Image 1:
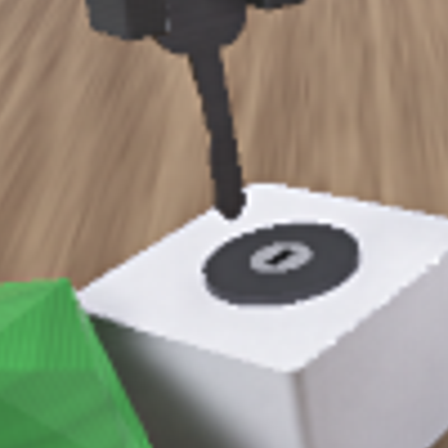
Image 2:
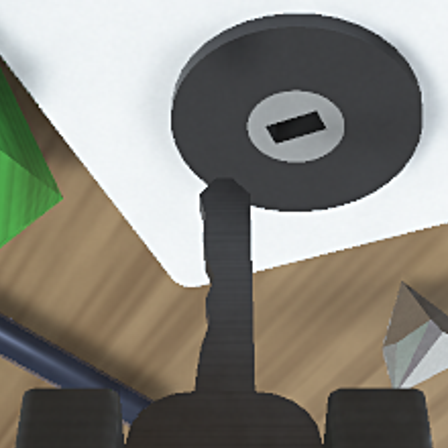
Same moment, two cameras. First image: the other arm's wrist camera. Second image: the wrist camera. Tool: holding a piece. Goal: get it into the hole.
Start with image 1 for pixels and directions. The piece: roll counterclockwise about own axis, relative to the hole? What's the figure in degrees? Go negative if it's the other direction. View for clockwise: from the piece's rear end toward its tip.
-25
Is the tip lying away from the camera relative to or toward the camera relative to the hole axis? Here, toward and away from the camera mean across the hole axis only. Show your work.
Image 1: tip at [232, 219], hole at [280, 257]
Image 2: tip at [223, 186], hole at [295, 127]
Let g be the gap along the axis, d the offset away from image 1's camera, and s the offset to the right in image 1
s ≈ -8.2 mm
In image 1 it looks 8.9 mm out along the axis: 0.9 g + 0.44 d + 0.01 s = 8.9
In image 2 it looks 7.0 mm out along the axis: 0.69 g - 0.67 d + 0.28 s = 7.0
Solving: g = 11.1 mm, d = -2.4 mm
So: Toward
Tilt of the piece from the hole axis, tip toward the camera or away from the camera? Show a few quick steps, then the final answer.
If it were straight, the piece would be seen about 66° from end-on
It's seen about 73° from end-on
Its rear end leans 73 - 66 = 7° away from the camera, so its tip points toward the camera
So: Toward
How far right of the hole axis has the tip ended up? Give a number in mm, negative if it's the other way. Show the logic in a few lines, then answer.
Tip at [232, 219], hole at [280, 257]
Gap along the axis ≈ 11.1 mm
Pushed straight in, it lands at [241, 270]
Its miss has a component of 41.4 px left
Scale that way ≈ 5.07 px/mm
Offset = 41.4 / 5.07 = 8.2 mm
So: -8.2
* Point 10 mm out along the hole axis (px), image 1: [273, 212]
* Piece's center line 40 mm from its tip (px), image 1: [197, 19]
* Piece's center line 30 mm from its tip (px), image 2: [224, 373]
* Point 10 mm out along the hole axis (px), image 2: [294, 185]
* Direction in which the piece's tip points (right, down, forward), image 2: [0.00, -0.72, 0.69]
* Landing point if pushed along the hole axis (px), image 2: [228, 121]
